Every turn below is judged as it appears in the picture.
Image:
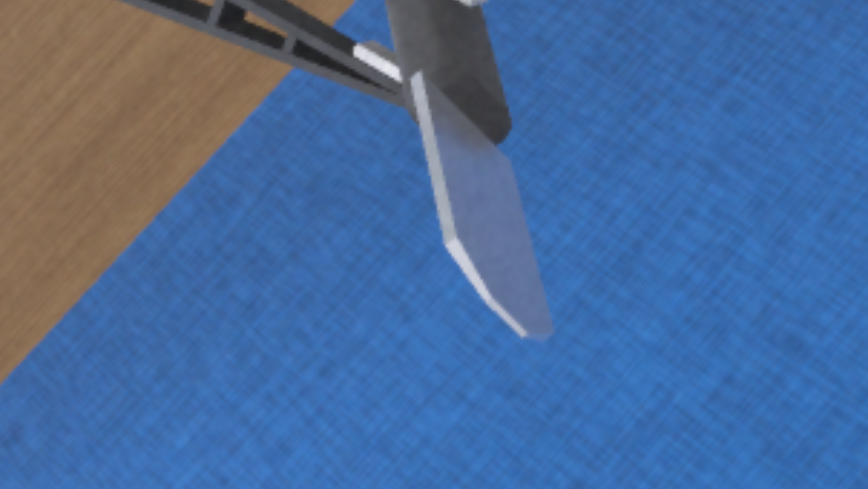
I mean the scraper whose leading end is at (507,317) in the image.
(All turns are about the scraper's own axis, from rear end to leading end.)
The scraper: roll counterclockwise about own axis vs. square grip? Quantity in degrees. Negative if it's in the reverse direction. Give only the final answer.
-31
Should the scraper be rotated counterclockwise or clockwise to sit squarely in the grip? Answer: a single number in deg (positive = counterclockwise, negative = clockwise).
+31
